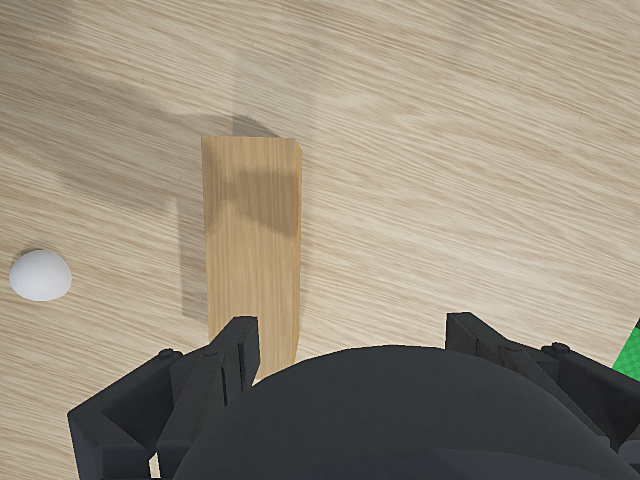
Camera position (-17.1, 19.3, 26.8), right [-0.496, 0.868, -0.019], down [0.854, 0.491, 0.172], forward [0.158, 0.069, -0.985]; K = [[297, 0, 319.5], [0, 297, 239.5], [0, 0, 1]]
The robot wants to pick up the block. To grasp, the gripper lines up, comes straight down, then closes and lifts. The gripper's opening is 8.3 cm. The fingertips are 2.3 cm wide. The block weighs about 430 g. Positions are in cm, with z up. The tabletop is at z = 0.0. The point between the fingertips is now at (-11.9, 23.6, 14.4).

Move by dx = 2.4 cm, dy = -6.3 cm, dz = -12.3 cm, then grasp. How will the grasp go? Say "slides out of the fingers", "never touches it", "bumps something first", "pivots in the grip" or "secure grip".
secure grip

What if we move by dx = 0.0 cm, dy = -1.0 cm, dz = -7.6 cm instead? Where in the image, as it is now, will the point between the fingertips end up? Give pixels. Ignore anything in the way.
(330, 277)

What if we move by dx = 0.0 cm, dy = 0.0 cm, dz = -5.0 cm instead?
(344, 297)

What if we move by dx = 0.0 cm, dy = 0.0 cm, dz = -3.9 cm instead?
(345, 304)

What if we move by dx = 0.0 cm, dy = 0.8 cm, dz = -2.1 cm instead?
(361, 325)

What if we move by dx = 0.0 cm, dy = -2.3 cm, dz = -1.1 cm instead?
(308, 304)

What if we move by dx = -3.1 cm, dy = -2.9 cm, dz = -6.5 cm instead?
(328, 228)

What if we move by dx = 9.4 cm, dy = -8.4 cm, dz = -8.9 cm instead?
(186, 327)
